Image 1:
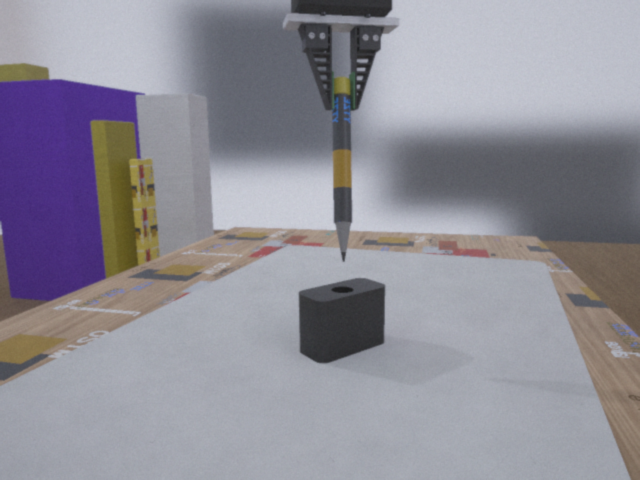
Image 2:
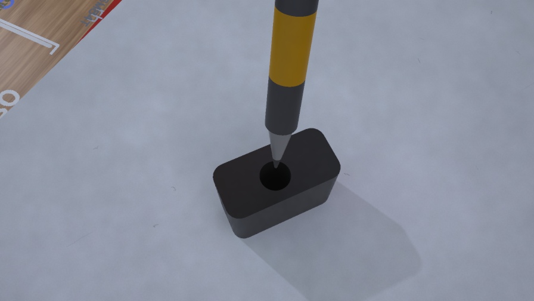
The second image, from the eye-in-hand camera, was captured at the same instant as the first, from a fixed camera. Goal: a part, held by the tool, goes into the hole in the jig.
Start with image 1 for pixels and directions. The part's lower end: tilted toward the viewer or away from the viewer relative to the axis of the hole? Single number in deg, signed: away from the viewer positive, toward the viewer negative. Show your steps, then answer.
If it were straight, the part would be seen about 76° from end-on
It's seen about 94° from end-on
Its upper end leans 94 - 76 = 18° away from the viewer, so its lower end points toward the viewer
Final answer: -18

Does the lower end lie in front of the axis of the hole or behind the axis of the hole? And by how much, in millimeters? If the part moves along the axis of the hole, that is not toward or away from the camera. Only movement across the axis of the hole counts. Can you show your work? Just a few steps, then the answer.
Image 1: lower end at (343, 262), hole at (342, 289)
Image 2: lower end at (275, 166), hole at (275, 175)
Let g be the gap along the axis, d the offset away from image 1's camera, and s the offset to the right in image 1
s ≈ 0.9 mm
In image 1 it looks 20.7 mm out along the axis: 0.96 g + 0.29 d = 20.7
In image 2 it looks 4.3 mm out along the axis: 0.36 g + 0.91 d - 0.19 s = 4.3
Solving: g = 22.8 mm, d = -4.1 mm
Final answer: In front, 4.1 mm

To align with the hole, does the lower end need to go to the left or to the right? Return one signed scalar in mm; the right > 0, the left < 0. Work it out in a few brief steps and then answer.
Lower end at (343, 262), hole at (342, 289)
Gap along the axis ≈ 22.9 mm
Pushed straight in, it lands at (343, 291)
Its miss has a component of 1.2 px to the right
Scale that way ≈ 1.31 px/mm
Offset = 1.2 / 1.31 = 0.9 mm
Final answer: -0.9
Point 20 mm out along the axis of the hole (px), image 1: (342, 264)
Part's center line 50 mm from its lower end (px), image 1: (342, 196)
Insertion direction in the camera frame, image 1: [0.01, 0.98, 0.19]
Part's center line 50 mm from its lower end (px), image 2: (285, 87)
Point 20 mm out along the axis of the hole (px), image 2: (275, 161)
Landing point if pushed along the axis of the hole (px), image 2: (274, 182)

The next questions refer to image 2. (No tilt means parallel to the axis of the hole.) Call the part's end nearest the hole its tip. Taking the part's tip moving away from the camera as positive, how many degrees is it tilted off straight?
-18°

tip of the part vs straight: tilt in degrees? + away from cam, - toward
-18°

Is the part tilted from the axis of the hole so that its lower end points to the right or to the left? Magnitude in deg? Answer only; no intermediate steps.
Left, 3°

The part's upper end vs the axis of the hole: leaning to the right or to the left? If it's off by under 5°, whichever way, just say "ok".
ok
